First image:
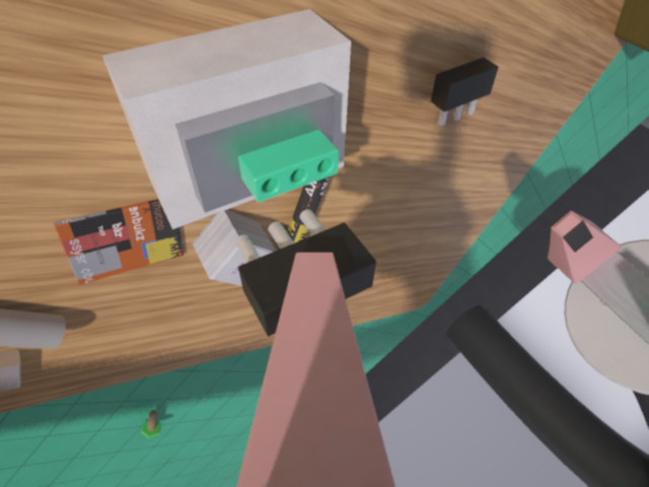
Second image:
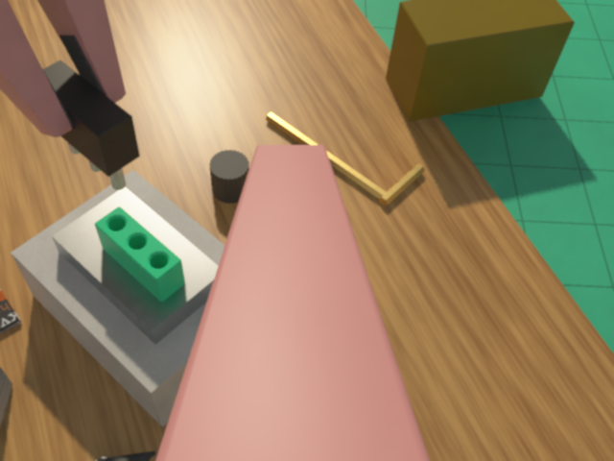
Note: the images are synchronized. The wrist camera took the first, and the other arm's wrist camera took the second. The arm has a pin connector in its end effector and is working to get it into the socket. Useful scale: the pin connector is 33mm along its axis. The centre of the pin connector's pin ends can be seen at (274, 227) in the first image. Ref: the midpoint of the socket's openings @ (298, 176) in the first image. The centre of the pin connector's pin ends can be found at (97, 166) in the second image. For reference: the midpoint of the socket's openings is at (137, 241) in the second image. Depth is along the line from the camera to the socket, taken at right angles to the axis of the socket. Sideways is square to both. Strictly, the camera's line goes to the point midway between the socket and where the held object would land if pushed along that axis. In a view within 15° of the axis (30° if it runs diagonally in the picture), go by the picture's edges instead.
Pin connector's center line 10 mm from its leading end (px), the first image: (287, 246)
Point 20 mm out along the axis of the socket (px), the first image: (324, 208)
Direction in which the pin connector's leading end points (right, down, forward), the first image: [-0.49, -0.66, 0.56]
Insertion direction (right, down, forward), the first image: [-0.50, -0.67, 0.55]
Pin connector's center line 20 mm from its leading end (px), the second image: (86, 126)
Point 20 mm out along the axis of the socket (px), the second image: (128, 207)
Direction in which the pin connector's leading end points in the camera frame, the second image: [-0.06, 0.60, 0.80]
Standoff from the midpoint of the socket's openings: 22.1 mm
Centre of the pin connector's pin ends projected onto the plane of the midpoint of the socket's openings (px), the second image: (108, 205)
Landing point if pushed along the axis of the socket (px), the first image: (248, 188)

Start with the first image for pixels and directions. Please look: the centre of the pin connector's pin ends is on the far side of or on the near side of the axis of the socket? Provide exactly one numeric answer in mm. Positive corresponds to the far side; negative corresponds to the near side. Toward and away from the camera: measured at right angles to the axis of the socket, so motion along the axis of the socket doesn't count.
-10.9

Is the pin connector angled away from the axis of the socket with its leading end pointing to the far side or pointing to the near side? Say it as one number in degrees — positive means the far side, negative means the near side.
+0.7

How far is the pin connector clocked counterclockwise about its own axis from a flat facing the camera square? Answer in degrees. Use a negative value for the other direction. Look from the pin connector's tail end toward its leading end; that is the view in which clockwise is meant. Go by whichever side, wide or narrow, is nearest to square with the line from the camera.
-18.2

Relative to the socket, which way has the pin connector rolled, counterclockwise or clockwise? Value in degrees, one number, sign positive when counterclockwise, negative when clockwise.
0.0

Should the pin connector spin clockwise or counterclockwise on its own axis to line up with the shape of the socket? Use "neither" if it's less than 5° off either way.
neither
